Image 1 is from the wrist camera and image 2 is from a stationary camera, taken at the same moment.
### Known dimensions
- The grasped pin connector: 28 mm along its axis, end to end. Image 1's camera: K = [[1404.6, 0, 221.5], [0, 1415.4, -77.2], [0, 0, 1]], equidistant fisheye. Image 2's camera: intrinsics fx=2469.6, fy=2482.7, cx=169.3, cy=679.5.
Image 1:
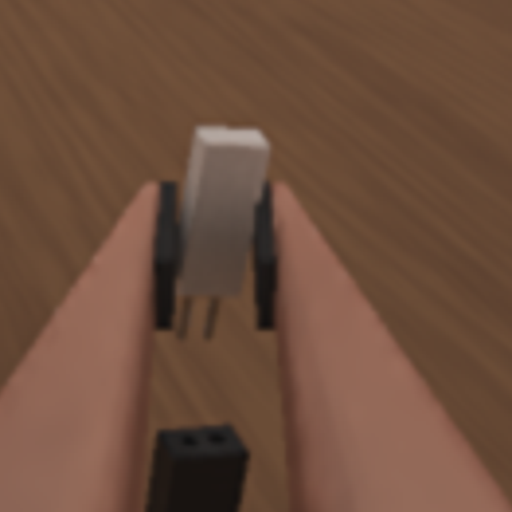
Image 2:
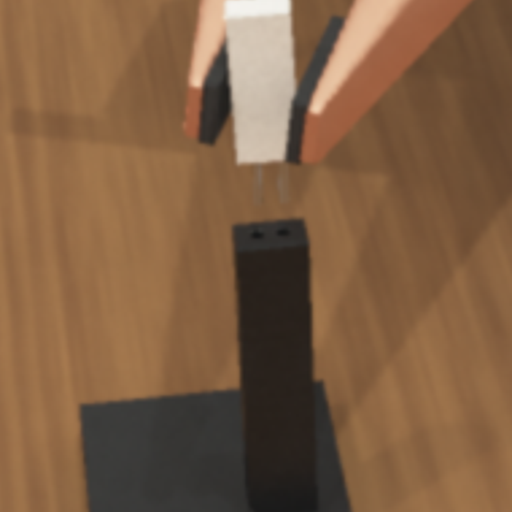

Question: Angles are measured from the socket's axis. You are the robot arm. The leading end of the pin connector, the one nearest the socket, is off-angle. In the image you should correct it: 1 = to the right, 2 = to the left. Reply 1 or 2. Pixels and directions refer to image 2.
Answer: 2
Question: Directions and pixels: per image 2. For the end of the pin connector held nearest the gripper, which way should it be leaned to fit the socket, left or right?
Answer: right
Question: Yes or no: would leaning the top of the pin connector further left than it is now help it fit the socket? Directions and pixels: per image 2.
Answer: no
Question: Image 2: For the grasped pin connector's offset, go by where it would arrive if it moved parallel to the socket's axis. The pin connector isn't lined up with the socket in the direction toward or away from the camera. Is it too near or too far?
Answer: Too near
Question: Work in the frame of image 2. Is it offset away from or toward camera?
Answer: Toward
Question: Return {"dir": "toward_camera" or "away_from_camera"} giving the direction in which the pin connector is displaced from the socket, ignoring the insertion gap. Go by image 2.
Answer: {"dir": "toward_camera"}
